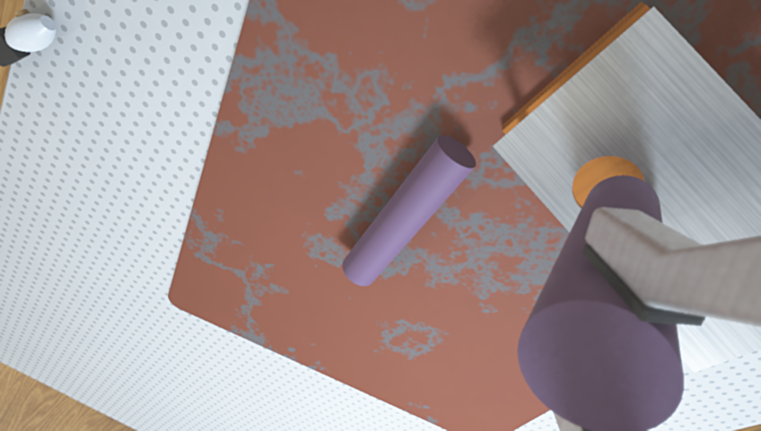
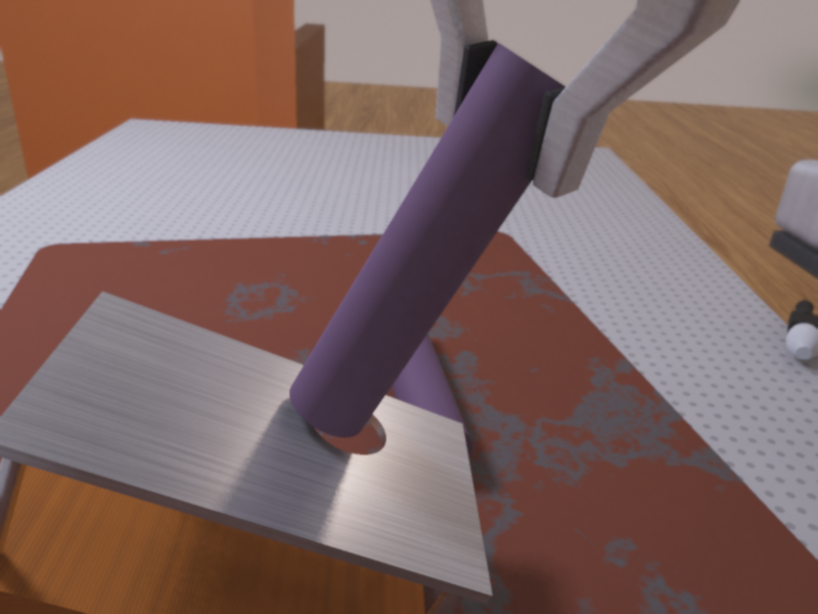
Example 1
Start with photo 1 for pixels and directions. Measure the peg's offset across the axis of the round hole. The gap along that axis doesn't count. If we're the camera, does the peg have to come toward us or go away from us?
toward us
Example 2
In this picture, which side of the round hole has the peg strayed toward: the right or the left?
It has strayed toward the right.
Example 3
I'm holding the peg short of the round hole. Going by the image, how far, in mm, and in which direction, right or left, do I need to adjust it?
4.1 mm, left
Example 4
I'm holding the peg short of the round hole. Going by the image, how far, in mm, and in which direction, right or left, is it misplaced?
4.1 mm, right
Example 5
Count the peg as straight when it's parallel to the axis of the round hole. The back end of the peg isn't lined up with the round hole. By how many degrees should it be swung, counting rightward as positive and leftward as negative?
+4°
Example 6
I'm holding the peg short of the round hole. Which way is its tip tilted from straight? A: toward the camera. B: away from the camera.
B
